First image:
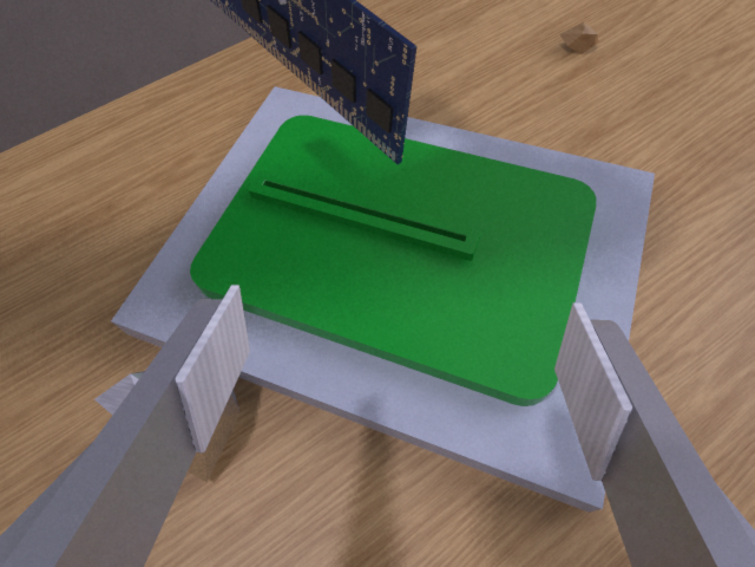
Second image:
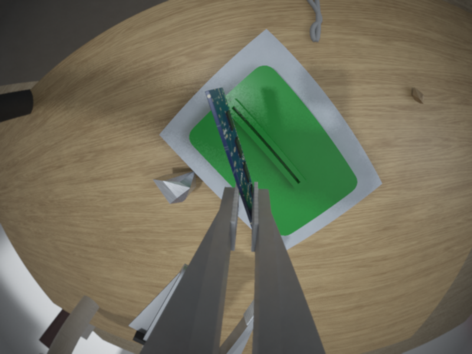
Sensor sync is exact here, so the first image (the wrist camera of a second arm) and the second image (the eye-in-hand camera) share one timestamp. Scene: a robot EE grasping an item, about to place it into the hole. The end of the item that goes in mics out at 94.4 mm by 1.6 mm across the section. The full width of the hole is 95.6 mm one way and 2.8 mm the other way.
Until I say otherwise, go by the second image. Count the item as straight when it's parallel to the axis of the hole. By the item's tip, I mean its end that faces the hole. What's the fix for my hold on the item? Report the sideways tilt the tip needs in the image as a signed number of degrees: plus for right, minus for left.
4°
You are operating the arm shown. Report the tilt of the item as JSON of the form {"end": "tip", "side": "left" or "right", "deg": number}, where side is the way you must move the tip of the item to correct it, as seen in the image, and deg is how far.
{"end": "tip", "side": "right", "deg": 4}
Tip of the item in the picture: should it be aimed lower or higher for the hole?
lower
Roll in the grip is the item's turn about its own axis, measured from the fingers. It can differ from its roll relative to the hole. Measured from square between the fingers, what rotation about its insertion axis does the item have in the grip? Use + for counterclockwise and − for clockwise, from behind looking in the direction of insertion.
18°
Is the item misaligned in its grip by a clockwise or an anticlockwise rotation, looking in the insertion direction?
Anticlockwise
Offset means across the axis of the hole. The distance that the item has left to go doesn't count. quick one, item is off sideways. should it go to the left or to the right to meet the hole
to the right
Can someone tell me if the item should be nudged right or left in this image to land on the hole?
It should be nudged right.
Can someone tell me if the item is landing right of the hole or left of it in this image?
It's landing left of it.
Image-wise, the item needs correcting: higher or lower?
Lower
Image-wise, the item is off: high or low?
High
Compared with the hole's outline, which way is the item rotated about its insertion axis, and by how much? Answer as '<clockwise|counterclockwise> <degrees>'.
clockwise 27
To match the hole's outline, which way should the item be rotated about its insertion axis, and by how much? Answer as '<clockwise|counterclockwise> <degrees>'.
counterclockwise 27
